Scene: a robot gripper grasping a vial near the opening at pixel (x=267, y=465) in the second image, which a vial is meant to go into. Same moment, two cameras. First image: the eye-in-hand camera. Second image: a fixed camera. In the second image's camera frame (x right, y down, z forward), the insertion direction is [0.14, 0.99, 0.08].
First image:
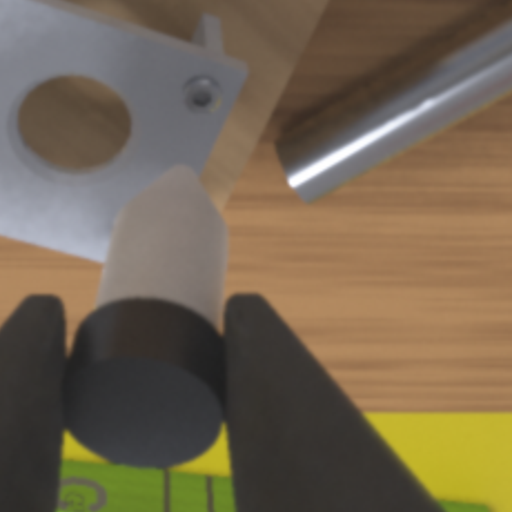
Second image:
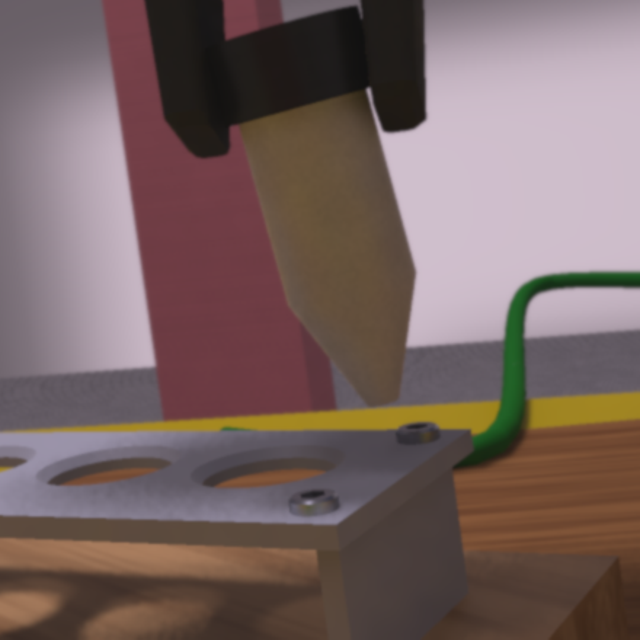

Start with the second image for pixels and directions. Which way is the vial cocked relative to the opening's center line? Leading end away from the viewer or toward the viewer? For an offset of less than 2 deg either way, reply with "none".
none

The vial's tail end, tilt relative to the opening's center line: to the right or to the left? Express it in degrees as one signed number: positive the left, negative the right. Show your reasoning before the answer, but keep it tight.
Leading end at (383, 401)
50 mm back along its center line: (281, 31)
If it were straight, that would be at (331, 20)
The difference has a component of 50.8 px to the left
At about 7.81 px/mm, that's 50.8 / 7.81 = 6.5 mm
Its tail end leans asin(6.5 / 50) = 7° that way, so its leading end points to the right
=> 7

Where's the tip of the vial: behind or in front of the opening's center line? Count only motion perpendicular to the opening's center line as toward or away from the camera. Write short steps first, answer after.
The second image: leading end at (383, 401), opening at (267, 465)
The first image: leading end at (181, 176), opening at (74, 131)
Let g be the gap along the axis, d the offset away from the second image's camera, and s the offset to the right in the second image
s ≈ 16.3 mm
In the second image it looks 6.2 mm out along the axis: 0.97 g + 0.24 d - 0.01 s = 6.2
In the first image it looks 5.1 mm out along the axis: 0.55 g - 0.81 d - 0.21 s = 5.1
Solving: g = 7.8 mm, d = -5.2 mm
=> In front

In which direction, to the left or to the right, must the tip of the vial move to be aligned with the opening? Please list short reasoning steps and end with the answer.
Leading end at (383, 401), opening at (267, 465)
Gap along the axis ≈ 7.8 mm
Pushed straight in, it lands at (391, 460)
Its miss has a component of 123.0 px to the right
Scale that way ≈ 7.53 px/mm
Offset = 123.0 / 7.53 = 16.3 mm
=> Left
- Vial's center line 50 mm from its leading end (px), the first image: (140, 413)
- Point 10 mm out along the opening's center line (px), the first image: (71, 168)
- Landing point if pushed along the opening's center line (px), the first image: (180, 147)
